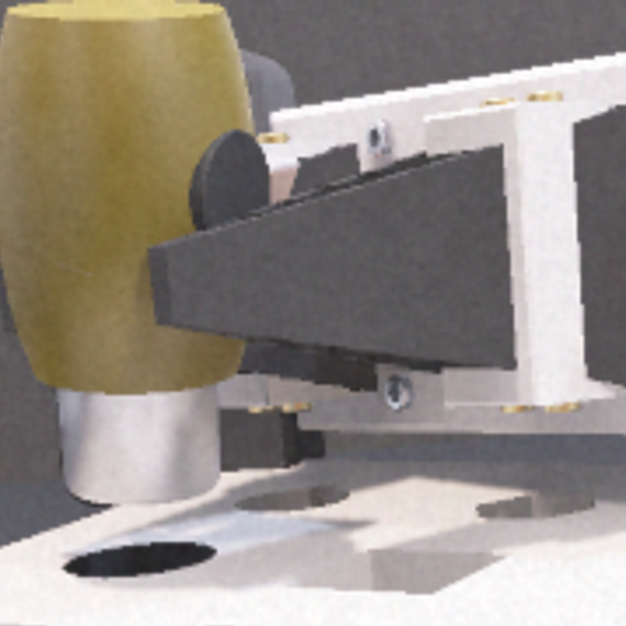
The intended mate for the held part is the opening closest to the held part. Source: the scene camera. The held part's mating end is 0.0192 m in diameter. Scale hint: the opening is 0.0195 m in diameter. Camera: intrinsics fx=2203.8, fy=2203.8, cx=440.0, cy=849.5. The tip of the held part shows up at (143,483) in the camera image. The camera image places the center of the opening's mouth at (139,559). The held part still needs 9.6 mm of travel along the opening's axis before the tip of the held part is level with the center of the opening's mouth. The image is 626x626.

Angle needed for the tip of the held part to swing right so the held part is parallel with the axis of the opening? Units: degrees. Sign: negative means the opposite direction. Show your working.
Tip at (143,483)
50 mm back along its center line: (119,55)
If it were straight, that would be at (89,54)
The difference has a component of 29.3 px right
At about 8.78 px/mm, that's 29.3 / 8.78 = 3.3 mm
Its back end leans asin(3.3 / 50) = 4° that way, so its tip points left
Answer: 4
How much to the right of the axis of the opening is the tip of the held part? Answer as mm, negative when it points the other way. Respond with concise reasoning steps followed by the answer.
Tip at (143,483), opening at (139,559)
Gap along the axis ≈ 9.6 mm
Pushed straight in, it lands at (153,559)
Its miss has a component of 12.9 px right
Scale that way ≈ 8.05 px/mm
Offset = 12.9 / 8.05 = 1.6 mm
Answer: 1.6
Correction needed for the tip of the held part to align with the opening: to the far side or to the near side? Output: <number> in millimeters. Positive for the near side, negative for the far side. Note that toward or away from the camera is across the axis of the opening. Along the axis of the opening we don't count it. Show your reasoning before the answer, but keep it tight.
Tip at (143,483), opening at (139,559)
Gap along the axis ≈ 9.6 mm
Pushed straight in, it lands at (153,559)
Its miss has a component of 2.0 px to the near side
Scale that way ≈ 1.64 px/mm
Offset = 2.0 / 1.64 = 1.2 mm
Answer: -1.2
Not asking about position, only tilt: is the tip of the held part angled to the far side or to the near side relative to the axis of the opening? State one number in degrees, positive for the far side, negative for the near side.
6
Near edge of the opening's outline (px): (141,575)
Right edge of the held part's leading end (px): (217,480)
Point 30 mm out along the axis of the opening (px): (108,315)
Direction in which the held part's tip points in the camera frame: [0.00, 0.90, 0.43]
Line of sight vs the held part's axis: 74°
